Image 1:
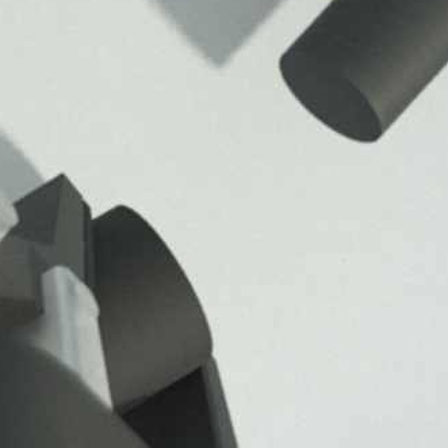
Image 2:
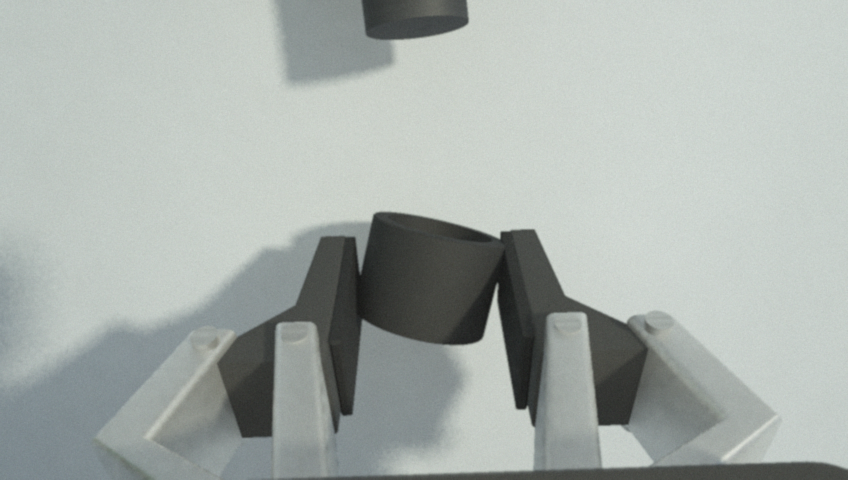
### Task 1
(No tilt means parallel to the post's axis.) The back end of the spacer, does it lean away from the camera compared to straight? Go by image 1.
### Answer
No

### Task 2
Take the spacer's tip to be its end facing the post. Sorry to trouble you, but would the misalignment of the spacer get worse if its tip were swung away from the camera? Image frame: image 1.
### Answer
Yes

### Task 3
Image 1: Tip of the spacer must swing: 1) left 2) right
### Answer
1

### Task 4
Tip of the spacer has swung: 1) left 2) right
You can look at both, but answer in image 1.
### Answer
2

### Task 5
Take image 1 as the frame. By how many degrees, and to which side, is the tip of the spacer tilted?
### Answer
16° to the right
